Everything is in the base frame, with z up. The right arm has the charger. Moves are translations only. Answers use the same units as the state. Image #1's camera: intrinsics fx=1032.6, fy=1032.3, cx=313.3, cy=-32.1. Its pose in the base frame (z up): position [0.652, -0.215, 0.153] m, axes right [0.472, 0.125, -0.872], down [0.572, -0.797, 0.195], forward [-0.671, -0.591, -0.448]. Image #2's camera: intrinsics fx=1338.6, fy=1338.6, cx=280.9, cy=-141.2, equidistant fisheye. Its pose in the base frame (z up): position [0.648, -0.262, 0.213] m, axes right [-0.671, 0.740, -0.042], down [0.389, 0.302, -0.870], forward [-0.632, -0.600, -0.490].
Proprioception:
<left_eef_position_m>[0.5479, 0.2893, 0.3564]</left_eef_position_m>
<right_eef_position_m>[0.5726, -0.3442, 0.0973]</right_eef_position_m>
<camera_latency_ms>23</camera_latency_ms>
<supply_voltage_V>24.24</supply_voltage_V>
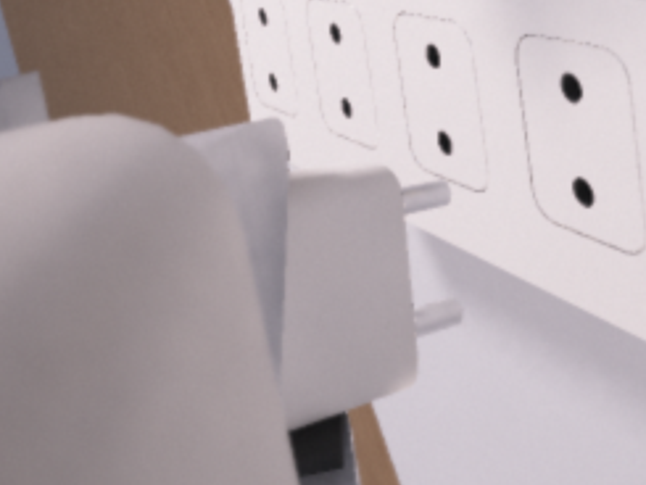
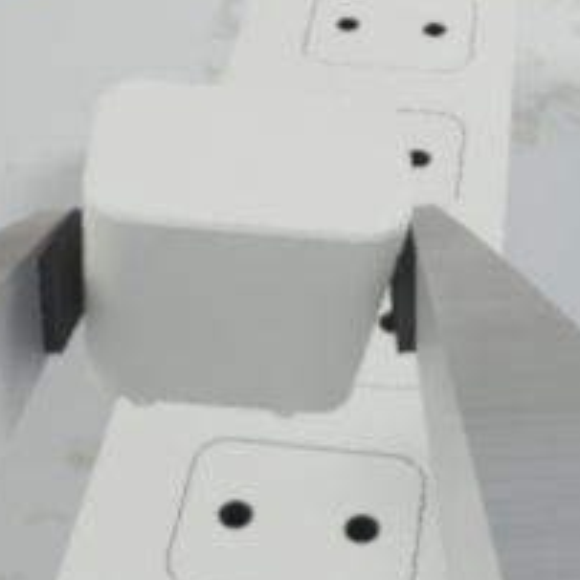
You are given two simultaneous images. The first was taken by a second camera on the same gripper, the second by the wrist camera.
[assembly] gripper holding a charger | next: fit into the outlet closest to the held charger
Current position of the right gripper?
[0.5726, -0.3442, 0.0973]
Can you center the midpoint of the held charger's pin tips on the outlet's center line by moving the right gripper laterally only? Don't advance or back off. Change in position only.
[-0.0059, 0.0088, 0.0000]
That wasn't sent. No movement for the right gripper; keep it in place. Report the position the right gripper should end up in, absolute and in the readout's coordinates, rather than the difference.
[0.5726, -0.3442, 0.0973]
